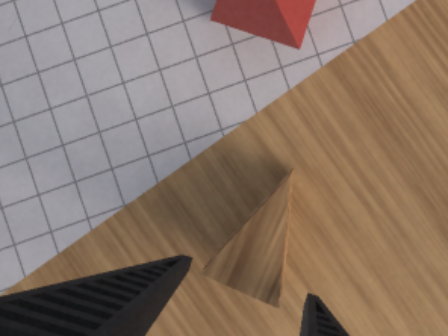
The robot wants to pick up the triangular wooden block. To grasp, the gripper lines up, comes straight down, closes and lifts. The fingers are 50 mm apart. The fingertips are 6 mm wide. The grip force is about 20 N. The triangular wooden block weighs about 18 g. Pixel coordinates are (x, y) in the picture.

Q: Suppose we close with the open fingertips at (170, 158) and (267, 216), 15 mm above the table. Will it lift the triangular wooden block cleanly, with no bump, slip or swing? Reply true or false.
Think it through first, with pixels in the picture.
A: Way in: a finger hits the triangular wooden block at (266, 234).
Answer: false
